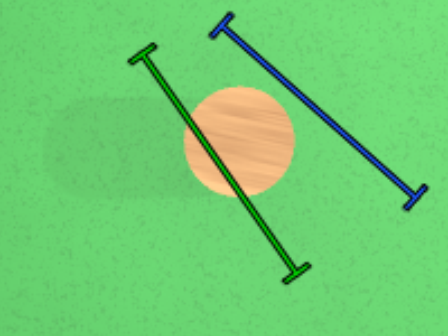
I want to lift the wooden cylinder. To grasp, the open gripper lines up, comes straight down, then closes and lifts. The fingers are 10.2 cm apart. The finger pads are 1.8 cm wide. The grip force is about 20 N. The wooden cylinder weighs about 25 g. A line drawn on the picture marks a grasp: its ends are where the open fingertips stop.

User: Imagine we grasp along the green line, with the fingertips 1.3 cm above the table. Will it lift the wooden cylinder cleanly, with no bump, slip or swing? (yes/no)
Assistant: yes
